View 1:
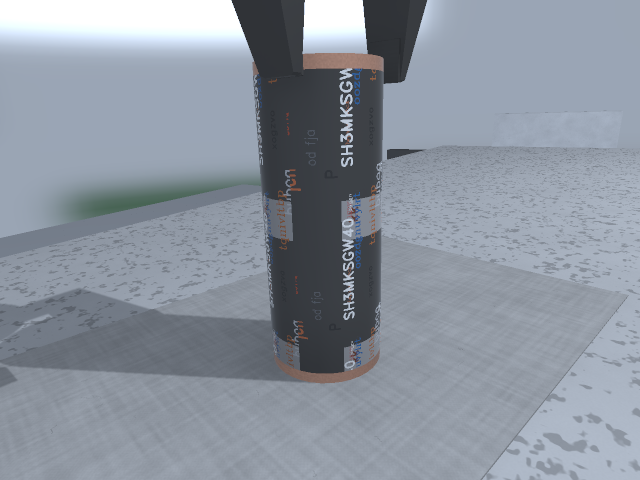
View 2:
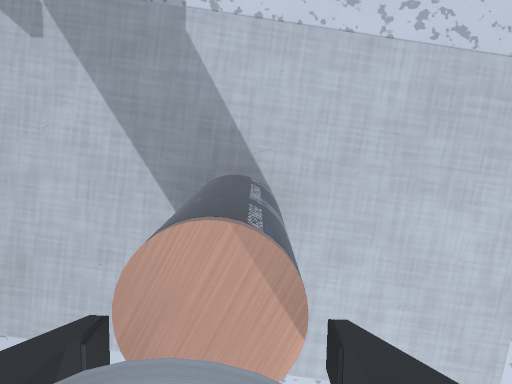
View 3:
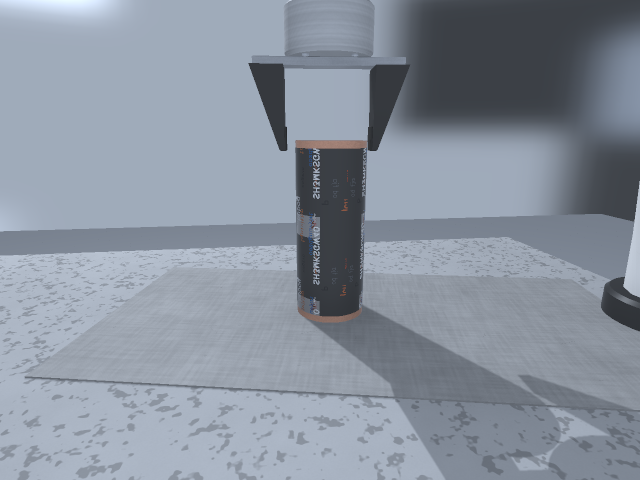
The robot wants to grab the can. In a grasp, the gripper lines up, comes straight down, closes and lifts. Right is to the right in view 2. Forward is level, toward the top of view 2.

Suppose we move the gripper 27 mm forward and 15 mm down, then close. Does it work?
Yes

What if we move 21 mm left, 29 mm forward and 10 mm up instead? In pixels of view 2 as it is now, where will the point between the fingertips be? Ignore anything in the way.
(134, 253)

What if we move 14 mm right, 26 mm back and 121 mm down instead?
(262, 285)

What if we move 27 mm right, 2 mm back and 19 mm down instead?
(303, 321)

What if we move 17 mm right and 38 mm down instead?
(272, 294)
